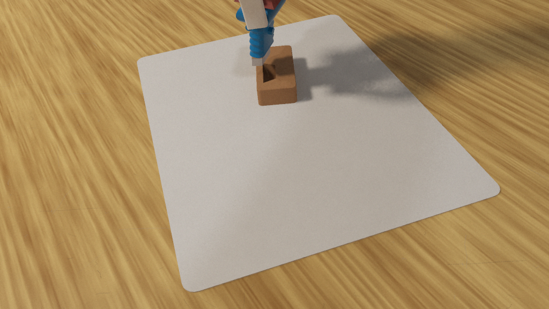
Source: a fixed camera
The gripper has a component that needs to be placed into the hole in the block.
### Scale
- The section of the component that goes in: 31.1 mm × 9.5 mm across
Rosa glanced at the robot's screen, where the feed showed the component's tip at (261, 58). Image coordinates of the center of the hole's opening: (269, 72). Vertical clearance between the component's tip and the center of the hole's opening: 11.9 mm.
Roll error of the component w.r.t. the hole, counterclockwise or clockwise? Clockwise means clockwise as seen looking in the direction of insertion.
Clockwise

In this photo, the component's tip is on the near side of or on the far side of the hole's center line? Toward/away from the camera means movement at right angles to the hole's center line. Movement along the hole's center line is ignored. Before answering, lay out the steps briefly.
Bottom at (261, 58), hole at (269, 72)
Gap along the axis ≈ 11.9 mm
Pushed straight in, it lands at (263, 68)
Its miss has a component of 4.0 px to the far side
Scale that way ≈ 0.53 px/mm
Offset = 4.0 / 0.53 = 7.5 mm
=> Far side

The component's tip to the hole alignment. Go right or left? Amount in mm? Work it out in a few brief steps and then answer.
Bottom at (261, 58), hole at (269, 72)
Gap along the axis ≈ 11.9 mm
Pushed straight in, it lands at (263, 68)
Its miss has a component of 5.8 px left
Scale that way ≈ 0.96 px/mm
Offset = 5.8 / 0.96 = 6.0 mm
=> 6.0 mm right
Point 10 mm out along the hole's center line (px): (268, 63)
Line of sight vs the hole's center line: 57°
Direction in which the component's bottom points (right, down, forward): [-0.02, 0.69, 0.73]
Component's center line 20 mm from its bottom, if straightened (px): (260, 41)
